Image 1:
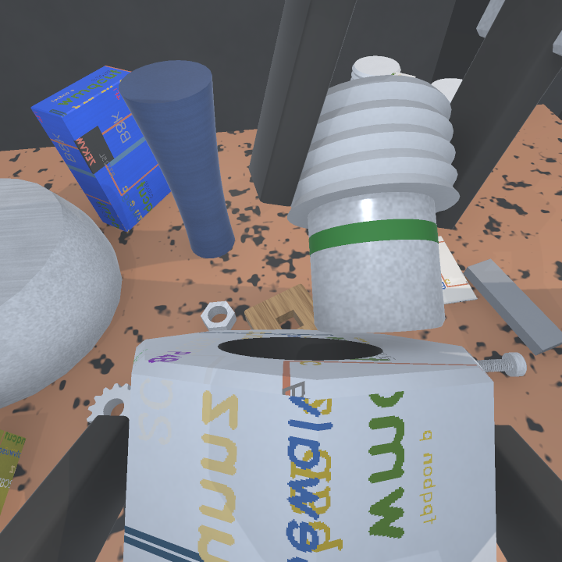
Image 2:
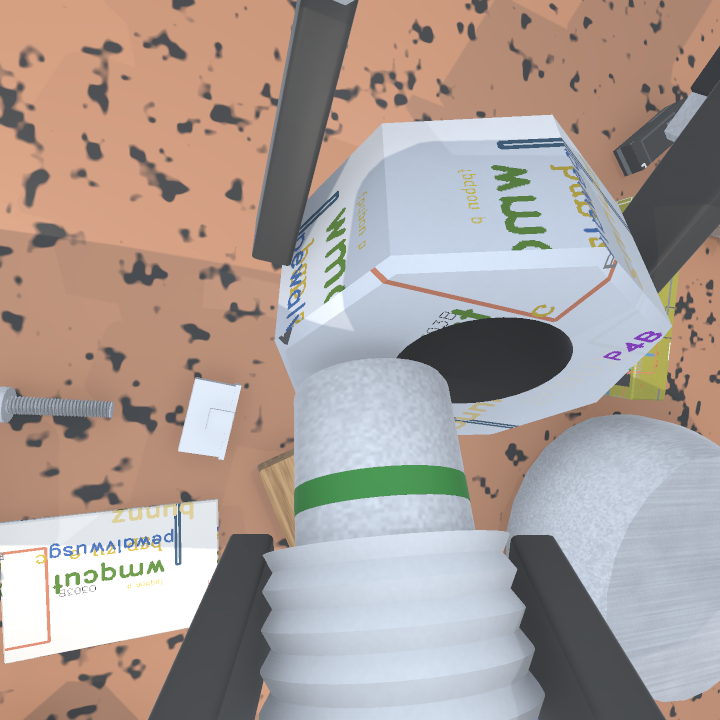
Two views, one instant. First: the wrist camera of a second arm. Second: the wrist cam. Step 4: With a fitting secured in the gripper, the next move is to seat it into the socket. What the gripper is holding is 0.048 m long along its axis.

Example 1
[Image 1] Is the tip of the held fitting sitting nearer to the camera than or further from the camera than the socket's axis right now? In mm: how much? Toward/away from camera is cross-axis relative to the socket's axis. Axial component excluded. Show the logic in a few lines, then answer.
Image 1: tip at (377, 327), socket at (299, 346)
Image 2: tip at (370, 391), socket at (478, 367)
Let g be the gap along the axis, d the offset away from image 1's camera, and s the offset to the right in image 1
s ≈ 16.3 mm
In image 1 it looks 4.7 mm out along the axis: 0.99 g + 0.13 d - 0.02 s = 4.7
In image 2 it looks -19.9 mm across the axis (right is positive): -0.73 d - 0.69 s = -19.9
Solving: g = 3.5 mm, d = 11.9 mm
=> 11.9 mm further
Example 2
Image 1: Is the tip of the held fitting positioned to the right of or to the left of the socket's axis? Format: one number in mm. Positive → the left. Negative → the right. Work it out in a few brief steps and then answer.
Tip at (377, 327), socket at (299, 346)
Gap along the axis ≈ 3.4 mm
Pushed straight in, it lands at (377, 342)
Its miss has a component of 77.4 px to the right
Scale that way ≈ 4.76 px/mm
Offset = 77.4 / 4.76 = 16.3 mm
=> -16.3
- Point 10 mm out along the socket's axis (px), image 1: (300, 296)
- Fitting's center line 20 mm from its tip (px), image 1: (370, 240)
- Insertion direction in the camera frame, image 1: [-0.02, 1.00, -0.06]
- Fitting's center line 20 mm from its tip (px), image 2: (381, 503)
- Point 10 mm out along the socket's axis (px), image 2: (487, 418)
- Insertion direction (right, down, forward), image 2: [-0.01, -0.87, 0.50]
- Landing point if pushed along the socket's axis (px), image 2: (370, 375)
